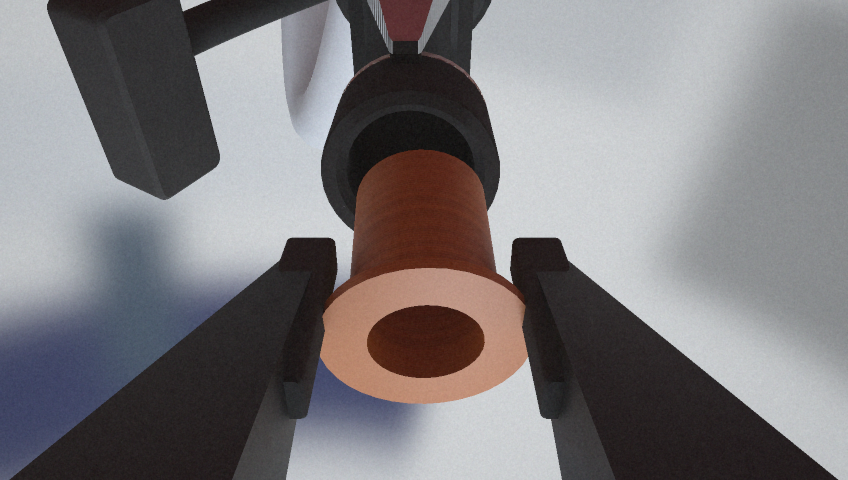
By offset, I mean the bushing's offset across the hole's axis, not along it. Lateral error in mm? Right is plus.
2 mm
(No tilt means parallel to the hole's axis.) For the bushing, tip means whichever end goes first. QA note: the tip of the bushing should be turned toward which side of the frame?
Right
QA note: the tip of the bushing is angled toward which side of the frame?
Left
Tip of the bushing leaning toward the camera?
Yes
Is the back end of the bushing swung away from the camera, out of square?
Yes
